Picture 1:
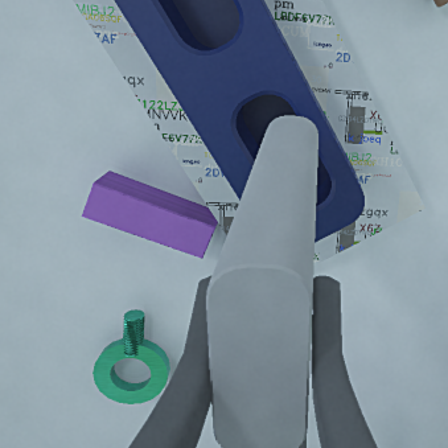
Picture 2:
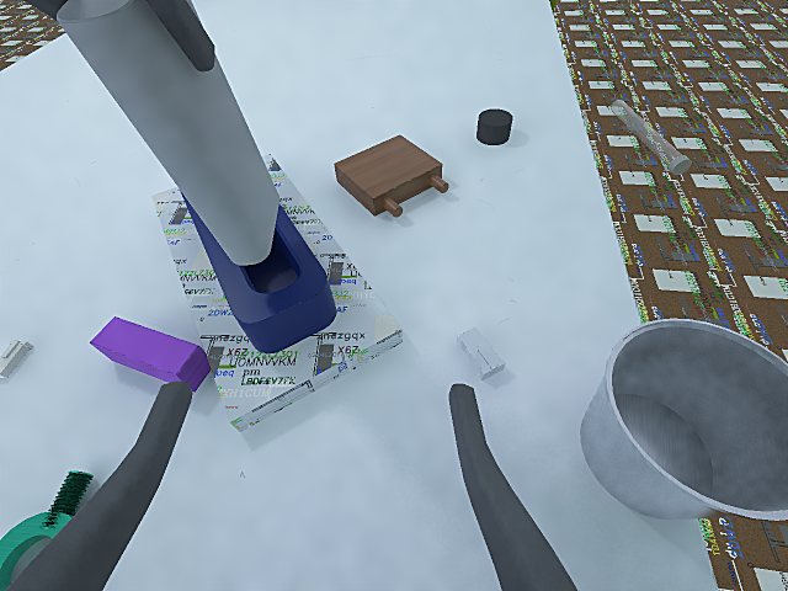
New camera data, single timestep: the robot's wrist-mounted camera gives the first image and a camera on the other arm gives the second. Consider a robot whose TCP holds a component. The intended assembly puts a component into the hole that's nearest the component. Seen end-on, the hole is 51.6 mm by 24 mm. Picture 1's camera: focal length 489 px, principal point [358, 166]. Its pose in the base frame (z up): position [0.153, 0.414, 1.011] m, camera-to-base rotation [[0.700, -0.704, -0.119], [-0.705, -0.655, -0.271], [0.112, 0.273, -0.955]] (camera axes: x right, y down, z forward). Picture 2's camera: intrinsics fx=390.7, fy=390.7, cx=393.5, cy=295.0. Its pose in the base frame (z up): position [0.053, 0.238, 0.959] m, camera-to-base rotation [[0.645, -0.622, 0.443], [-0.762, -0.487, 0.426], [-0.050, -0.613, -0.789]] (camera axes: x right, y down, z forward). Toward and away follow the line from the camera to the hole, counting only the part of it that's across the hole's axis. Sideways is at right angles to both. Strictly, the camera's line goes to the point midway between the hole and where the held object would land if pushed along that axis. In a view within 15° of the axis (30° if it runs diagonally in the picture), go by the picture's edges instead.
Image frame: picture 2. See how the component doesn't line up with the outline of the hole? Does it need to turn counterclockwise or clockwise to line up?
counterclockwise

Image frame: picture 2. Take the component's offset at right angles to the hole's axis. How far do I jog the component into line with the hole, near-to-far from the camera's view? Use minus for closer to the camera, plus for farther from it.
+3.3 mm

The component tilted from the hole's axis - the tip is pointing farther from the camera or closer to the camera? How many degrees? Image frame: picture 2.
farther, 4 deg

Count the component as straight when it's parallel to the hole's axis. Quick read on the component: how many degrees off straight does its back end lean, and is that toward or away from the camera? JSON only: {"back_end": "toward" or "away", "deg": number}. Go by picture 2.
{"back_end": "toward", "deg": 4}

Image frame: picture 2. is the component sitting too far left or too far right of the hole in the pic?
too far right

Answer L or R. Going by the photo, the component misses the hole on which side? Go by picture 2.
R
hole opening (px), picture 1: [284, 156]
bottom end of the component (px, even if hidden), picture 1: [291, 176]
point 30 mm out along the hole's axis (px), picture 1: [282, 178]
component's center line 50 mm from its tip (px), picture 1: [280, 246]
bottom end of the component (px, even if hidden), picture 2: [256, 226]
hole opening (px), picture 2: [264, 253]
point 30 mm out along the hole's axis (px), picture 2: [243, 207]
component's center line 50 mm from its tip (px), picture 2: [202, 131]
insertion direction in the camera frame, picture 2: [0.05, 0.61, 0.79]
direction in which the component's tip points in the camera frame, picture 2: [0.09, 0.53, 0.84]
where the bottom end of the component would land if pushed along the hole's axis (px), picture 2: [269, 256]
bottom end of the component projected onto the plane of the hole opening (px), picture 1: [292, 161]
